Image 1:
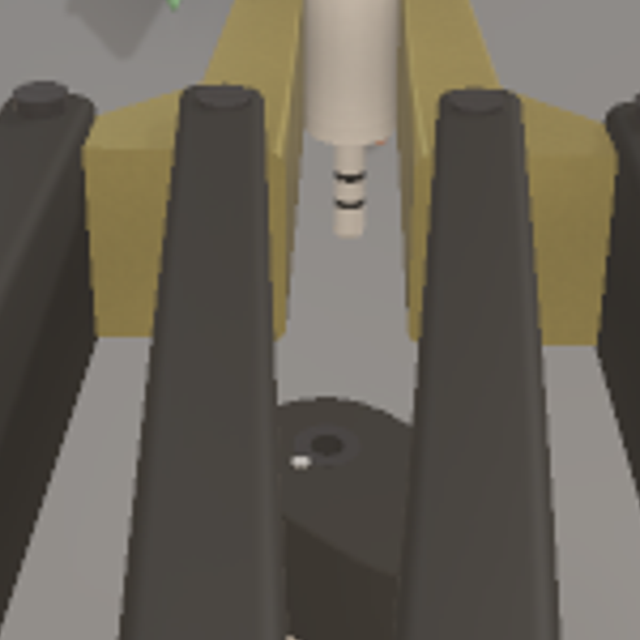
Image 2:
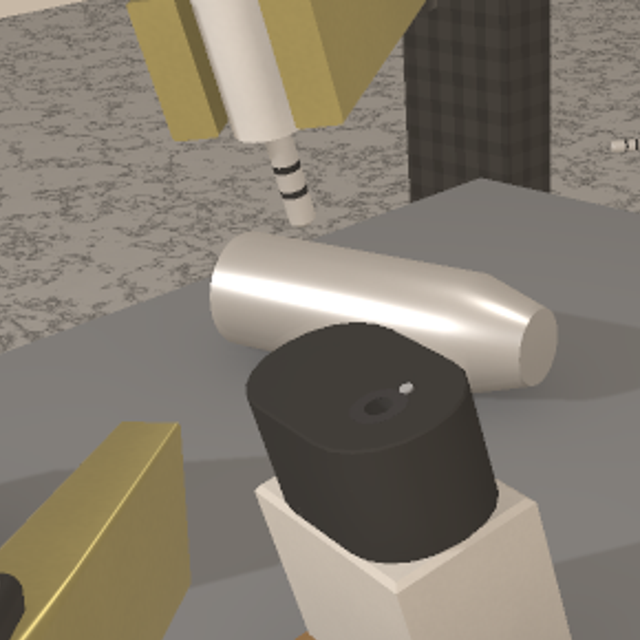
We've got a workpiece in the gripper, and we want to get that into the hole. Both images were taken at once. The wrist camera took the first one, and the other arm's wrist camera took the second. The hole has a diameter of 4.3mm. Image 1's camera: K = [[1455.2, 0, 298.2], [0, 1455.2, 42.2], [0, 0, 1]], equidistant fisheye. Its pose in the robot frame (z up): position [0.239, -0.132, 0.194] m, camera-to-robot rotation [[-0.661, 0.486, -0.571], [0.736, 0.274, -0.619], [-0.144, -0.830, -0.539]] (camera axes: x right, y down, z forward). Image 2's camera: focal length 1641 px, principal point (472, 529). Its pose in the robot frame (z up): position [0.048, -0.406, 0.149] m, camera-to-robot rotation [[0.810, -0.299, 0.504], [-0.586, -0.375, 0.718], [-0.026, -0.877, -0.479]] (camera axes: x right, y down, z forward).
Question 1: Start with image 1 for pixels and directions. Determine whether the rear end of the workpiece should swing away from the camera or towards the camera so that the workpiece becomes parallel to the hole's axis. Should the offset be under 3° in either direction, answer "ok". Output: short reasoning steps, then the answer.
Tip at (348, 234)
20 mm back along its center line: (351, 77)
If it were straight, that would be at (355, 78)
The difference has a component of 1.5 px away from the camera
At about 3.62 px/mm, that's 1.5 / 3.62 = 0.4 mm
Its rear end leans asin(0.4 / 20) = 1° that way, so its tip points towards the camera
Answer: ok
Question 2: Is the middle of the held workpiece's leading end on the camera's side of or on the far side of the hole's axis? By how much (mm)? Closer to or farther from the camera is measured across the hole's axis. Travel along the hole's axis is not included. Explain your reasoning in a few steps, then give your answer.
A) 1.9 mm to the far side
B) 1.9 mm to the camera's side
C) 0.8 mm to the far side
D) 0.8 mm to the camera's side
Image 1: tip at (348, 234), hole at (327, 445)
Image 2: tip at (303, 222), hole at (378, 406)
Let g be the gap along the axis, d the offset away from image 1's camera, and s the offset to the right in image 1
s ≈ 1.5 mm
In image 1 it looks 24.8 mm out along the axis: 0.78 g + 0.62 d = 24.8
In image 2 it looks 25.5 mm out along the axis: 0.86 g - 0.47 d + 0.22 s = 25.5
Solving: g = 30.3 mm, d = 1.9 mm
Answer: A
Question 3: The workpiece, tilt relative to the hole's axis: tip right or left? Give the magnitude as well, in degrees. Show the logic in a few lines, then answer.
Tip at (348, 234)
20 mm back along its center line: (351, 77)
If it were straight, that would be at (355, 78)
The difference has a component of 4.1 px left
At about 8.96 px/mm, that's 4.1 / 8.96 = 0.5 mm
Its rear end leans asin(0.5 / 20) = 1° that way, so its tip points right
Answer: right, 1°
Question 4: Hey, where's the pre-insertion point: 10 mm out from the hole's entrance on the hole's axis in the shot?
(329, 382)
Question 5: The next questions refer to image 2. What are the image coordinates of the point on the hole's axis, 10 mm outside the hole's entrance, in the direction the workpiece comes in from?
(359, 346)
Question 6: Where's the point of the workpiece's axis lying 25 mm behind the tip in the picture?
(247, 38)
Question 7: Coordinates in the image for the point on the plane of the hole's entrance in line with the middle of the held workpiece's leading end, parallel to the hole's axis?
(365, 413)
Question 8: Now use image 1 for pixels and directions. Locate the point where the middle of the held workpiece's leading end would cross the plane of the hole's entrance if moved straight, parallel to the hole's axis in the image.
(339, 437)
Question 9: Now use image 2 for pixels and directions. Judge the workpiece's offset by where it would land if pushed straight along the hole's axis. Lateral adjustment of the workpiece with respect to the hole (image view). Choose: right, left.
Right
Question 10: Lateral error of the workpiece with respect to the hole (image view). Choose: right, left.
Left
